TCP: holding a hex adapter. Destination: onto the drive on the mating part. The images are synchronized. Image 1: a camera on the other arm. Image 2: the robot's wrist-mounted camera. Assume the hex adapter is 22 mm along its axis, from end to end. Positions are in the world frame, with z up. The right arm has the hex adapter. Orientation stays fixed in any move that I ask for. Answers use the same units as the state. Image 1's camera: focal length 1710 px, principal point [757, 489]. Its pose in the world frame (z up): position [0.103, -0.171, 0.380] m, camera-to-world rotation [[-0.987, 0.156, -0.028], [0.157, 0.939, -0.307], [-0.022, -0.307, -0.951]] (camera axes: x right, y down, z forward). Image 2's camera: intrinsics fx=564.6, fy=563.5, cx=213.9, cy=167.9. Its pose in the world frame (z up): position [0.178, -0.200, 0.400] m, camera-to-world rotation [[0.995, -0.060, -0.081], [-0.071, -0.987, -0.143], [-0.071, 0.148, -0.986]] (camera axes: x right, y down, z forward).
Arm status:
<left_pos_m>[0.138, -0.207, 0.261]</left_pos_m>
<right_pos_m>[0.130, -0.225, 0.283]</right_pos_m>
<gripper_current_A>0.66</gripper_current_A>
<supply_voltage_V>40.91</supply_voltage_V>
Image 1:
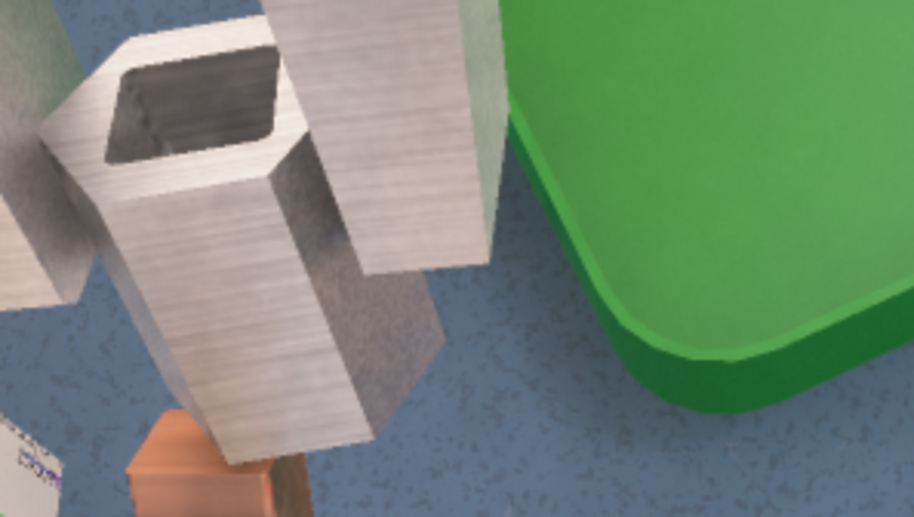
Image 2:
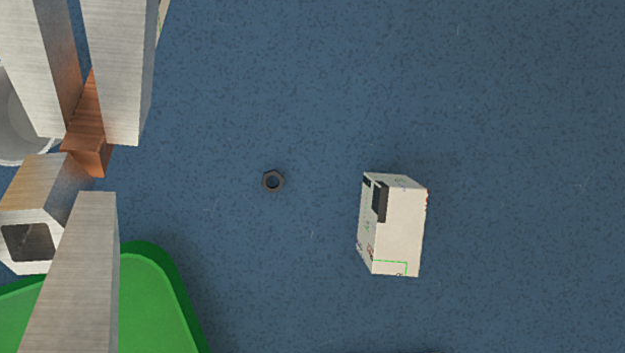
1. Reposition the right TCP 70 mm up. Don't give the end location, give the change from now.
[0.000, 0.000, 0.070]
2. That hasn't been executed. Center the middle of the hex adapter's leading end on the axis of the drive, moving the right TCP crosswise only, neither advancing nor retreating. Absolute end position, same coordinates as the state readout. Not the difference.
[0.136, -0.223, 0.286]
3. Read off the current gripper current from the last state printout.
0.66 A
